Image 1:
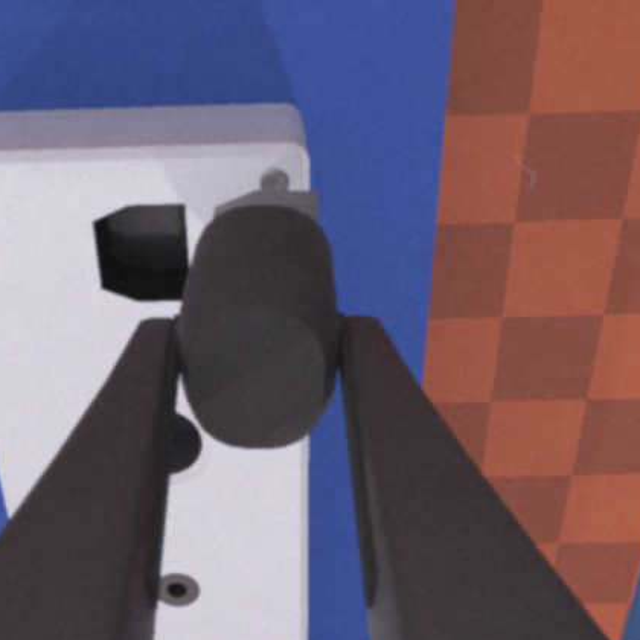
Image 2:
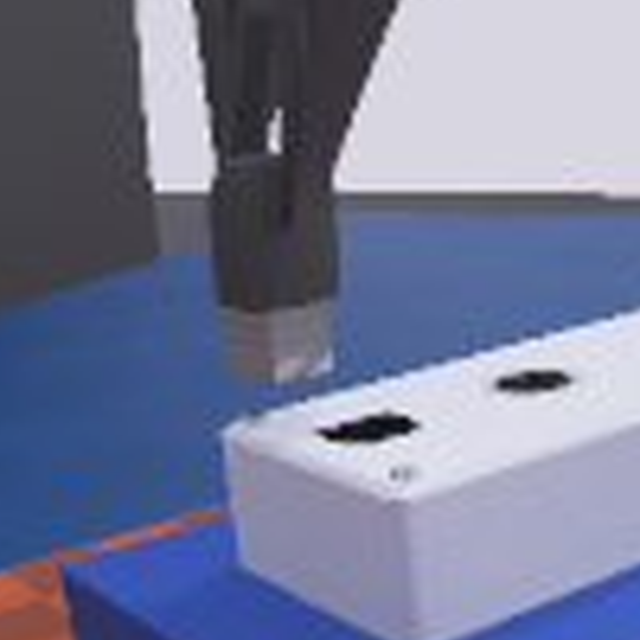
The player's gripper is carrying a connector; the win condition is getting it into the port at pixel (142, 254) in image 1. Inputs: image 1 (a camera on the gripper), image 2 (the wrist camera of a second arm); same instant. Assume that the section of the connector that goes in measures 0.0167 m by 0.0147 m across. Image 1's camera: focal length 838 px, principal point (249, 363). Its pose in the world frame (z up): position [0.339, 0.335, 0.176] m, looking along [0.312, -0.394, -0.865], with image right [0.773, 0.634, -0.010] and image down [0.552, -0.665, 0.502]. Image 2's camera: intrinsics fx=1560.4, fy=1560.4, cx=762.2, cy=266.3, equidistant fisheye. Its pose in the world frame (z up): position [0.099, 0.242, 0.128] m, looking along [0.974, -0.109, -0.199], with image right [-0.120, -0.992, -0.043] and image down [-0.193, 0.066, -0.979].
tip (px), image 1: (266, 243)
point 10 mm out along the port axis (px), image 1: (134, 280)
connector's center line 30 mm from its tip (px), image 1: (259, 344)
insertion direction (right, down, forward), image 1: [0.01, -0.50, 0.86]
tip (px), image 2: (284, 370)
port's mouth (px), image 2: (371, 429)
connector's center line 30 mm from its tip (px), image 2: (272, 206)
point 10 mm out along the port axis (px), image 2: (365, 373)
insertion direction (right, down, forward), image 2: [0.04, 0.98, 0.20]
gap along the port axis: 8.5 mm
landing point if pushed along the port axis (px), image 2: (289, 415)
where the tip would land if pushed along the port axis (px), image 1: (265, 223)

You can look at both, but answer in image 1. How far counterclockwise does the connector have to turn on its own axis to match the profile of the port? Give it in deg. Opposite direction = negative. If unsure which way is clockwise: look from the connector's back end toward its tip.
1

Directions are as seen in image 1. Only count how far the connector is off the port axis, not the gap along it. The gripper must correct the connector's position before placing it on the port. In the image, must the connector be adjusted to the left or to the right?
To the left

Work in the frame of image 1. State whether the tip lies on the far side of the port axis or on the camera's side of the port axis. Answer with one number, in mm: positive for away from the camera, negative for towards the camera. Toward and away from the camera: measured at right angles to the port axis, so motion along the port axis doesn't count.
-8.7

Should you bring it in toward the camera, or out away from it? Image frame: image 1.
Out away from it

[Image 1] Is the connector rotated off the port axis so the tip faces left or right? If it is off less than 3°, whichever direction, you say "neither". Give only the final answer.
neither

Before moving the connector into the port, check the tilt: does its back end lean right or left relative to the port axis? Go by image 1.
left

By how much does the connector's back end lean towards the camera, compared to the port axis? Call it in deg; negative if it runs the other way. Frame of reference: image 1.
-1

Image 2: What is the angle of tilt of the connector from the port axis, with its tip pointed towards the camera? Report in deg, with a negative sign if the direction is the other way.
-1

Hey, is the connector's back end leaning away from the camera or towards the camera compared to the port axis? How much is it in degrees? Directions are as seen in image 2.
towards, 1°
